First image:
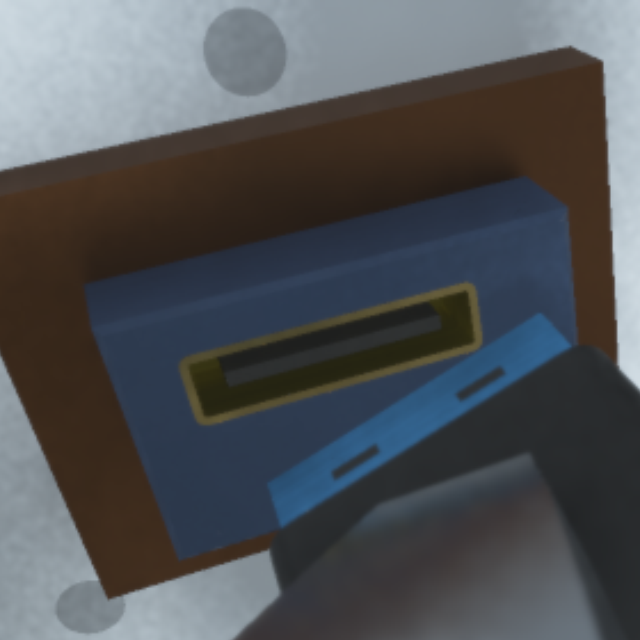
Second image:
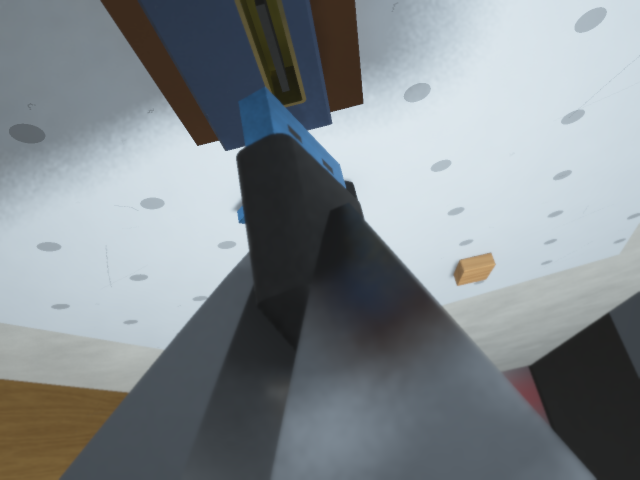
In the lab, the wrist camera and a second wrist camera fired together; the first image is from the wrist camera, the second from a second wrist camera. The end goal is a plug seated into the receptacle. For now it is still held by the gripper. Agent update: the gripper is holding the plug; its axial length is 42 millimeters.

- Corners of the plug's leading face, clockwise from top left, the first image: [267, 482], [539, 311], [562, 357], [299, 522]
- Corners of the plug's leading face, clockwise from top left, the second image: [238, 100], [264, 85], [339, 163], [318, 174]
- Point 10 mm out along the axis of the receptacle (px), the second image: [283, 94]
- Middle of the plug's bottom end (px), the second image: [295, 135]

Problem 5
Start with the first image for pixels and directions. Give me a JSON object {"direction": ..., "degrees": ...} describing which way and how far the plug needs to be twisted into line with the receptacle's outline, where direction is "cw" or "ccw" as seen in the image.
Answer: {"direction": "cw", "degrees": 19}

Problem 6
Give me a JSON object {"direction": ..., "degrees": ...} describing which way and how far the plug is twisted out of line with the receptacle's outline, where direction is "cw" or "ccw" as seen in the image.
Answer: {"direction": "ccw", "degrees": 19}

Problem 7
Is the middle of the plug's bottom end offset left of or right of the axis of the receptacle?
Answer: Right

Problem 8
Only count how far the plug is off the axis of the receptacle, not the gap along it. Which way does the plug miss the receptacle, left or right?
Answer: right
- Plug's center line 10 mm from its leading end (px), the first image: [447, 472]
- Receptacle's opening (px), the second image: [275, 55]
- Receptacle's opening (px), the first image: [337, 353]
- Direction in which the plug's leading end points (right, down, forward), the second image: [-0.19, -0.88, 0.44]
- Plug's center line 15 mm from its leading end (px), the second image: [309, 201]
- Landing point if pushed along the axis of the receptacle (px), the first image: [365, 342]
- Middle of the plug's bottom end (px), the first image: [417, 418]
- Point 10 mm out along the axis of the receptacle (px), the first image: [362, 394]

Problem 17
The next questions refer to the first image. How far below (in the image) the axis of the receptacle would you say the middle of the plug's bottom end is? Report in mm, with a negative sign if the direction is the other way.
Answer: -1

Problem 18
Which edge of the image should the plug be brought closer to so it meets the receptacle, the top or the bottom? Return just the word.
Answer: bottom
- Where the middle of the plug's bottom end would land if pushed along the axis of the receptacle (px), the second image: [280, 66]

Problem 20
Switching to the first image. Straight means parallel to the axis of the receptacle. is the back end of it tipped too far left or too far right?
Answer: left

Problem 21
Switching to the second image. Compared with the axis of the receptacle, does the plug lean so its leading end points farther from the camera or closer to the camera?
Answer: Farther

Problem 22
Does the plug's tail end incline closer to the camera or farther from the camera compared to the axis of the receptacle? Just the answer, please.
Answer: Closer
